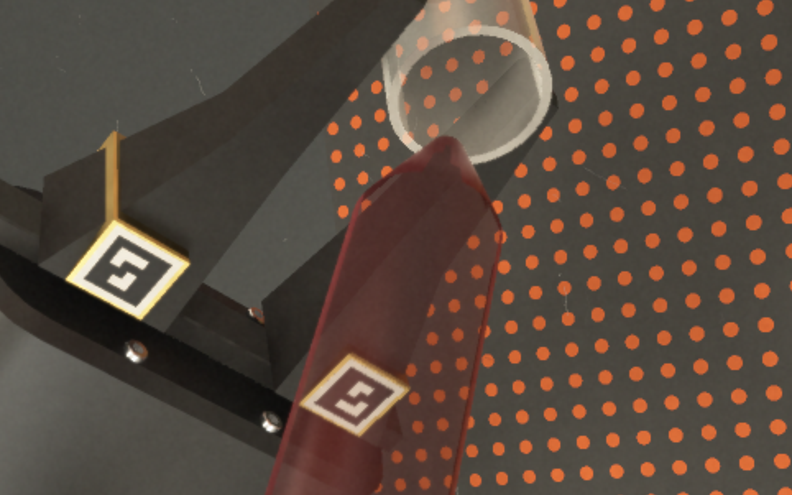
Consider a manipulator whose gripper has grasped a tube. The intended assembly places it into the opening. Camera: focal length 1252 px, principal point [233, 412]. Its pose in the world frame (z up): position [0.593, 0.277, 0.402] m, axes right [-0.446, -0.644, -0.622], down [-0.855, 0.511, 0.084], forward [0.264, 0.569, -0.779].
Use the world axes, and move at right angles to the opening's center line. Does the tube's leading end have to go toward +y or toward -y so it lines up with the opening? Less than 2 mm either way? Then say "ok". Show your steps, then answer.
Move to the right ≈ 5.4 mm, along [-0.32, -0.84, -0.44]
Move further from the camera ≈ -0.4 mm, along [-0.49, 0.55, -0.68]
y: 5.4 × -0.84 + -0.4 × 0.55 = -4.8 mm
Answer: -y
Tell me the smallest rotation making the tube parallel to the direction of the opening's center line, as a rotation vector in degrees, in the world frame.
[6, -10, 9]
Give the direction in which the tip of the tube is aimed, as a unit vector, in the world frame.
[0.68, -0.19, -0.71]
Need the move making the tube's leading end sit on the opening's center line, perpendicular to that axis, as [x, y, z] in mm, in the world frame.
[-1.5, -4.8, -2.1]
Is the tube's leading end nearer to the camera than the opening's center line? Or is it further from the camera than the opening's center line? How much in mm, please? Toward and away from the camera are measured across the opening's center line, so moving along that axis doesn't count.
further, 0.4 mm
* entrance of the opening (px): [469, 98]
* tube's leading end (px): [446, 150]
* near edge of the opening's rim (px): [458, 37]
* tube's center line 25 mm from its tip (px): [421, 248]
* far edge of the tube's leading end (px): [449, 164]
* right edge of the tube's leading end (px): [463, 148]
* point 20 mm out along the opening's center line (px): [484, 169]
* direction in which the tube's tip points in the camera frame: [0.26, -0.74, 0.63]
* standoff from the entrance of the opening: 12.1 mm
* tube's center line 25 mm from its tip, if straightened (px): [464, 248]
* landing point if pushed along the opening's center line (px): [438, 108]
